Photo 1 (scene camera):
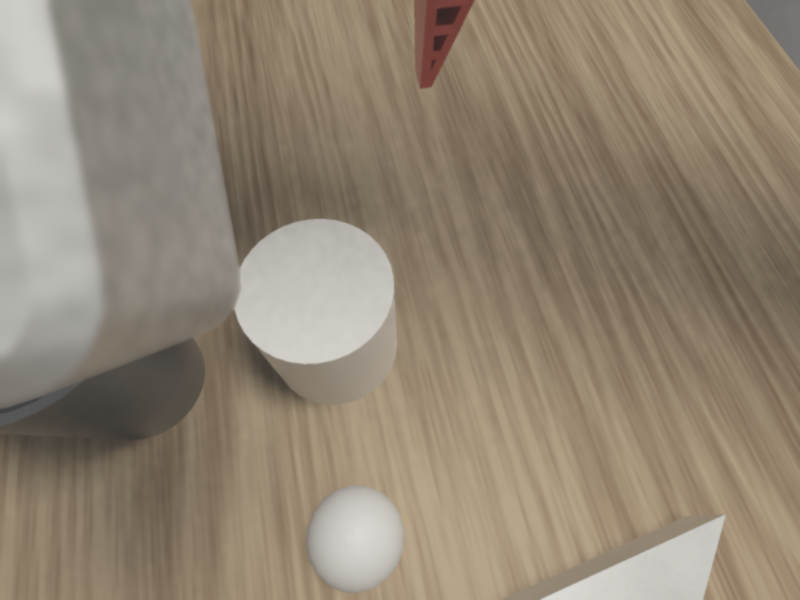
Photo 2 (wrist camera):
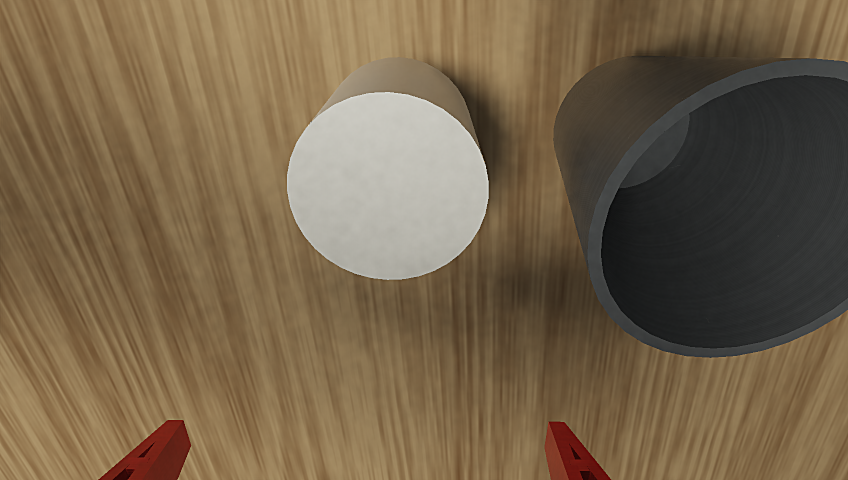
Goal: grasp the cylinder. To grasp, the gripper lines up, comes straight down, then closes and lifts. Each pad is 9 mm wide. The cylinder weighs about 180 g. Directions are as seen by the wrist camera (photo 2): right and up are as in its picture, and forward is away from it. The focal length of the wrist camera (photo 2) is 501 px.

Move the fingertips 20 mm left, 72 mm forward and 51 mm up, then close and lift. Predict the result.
A finger hits the cylinder on the way in.
